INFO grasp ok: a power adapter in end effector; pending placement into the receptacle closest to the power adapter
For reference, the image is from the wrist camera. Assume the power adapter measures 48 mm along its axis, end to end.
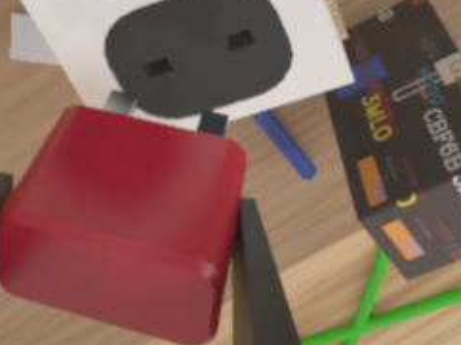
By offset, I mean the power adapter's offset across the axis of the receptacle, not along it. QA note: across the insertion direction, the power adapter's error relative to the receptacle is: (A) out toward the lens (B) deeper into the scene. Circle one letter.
B
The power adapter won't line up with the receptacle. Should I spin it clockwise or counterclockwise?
Spin it 28° counterclockwise.
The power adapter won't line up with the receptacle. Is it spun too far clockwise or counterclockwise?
It's spun 28° too far clockwise.
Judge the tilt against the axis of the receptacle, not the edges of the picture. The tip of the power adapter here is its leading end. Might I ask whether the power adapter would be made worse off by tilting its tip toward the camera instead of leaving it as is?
No
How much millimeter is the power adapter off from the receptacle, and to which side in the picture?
6.6 mm to the left
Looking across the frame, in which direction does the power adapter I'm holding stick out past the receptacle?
To the left.
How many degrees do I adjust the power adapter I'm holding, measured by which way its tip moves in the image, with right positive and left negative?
-12°
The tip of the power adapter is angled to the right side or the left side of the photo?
It is angled to the right side.
